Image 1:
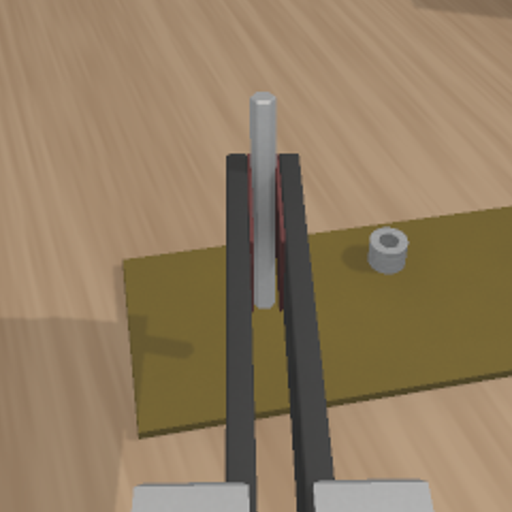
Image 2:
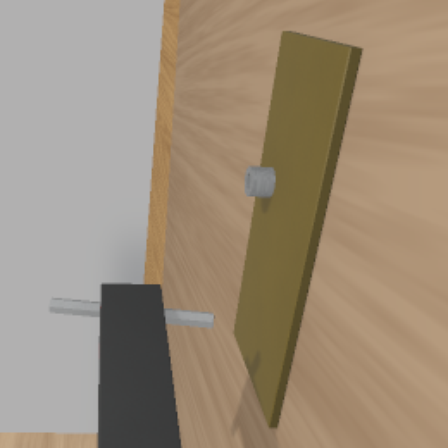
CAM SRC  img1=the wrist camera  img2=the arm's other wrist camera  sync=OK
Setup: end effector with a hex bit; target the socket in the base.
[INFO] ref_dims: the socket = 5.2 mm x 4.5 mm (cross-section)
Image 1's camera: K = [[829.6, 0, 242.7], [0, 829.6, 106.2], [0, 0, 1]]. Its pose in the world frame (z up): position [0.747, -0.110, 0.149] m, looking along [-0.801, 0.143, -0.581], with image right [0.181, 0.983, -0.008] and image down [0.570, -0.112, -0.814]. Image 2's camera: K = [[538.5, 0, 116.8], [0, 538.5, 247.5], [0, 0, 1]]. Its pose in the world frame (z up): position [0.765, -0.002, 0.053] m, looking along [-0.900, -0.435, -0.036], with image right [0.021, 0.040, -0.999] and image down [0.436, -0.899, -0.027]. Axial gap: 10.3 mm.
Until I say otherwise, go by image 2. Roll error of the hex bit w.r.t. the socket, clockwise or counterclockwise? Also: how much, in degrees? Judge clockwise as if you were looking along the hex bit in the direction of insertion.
Can't tell exactly from this view: somewhere between 24° clockwise and 4° counterclockwise. A closer look or another angle would help.

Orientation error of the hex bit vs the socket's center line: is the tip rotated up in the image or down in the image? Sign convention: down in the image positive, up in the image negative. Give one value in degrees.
+3

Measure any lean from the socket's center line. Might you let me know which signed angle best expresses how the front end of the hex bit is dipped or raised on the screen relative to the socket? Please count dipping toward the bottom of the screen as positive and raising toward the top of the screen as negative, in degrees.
+3°

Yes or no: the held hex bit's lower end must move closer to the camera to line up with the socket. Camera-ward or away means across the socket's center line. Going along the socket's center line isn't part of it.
No

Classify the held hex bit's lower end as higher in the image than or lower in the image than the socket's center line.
Lower

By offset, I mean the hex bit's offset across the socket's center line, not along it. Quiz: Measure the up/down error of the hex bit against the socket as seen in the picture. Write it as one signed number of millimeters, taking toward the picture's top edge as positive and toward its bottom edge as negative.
-40.6 mm

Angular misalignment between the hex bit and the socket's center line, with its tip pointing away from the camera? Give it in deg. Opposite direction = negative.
-6

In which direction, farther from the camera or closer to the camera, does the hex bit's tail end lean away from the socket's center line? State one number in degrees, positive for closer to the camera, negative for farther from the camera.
-6
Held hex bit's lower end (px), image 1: [264, 302]
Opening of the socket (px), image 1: [389, 240]
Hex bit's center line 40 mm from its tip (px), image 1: [263, 131]
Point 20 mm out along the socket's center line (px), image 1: [397, 175]
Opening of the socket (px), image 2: [248, 181]
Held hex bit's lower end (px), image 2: [213, 320]
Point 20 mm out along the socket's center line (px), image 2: [180, 179]
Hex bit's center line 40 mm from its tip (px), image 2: [74, 307]
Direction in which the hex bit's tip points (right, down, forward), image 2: [0.99, 0.09, -0.06]
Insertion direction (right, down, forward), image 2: [1.00, 0.03, 0.04]
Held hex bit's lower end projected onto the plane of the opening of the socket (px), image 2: [249, 321]
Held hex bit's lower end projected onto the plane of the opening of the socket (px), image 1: [263, 336]
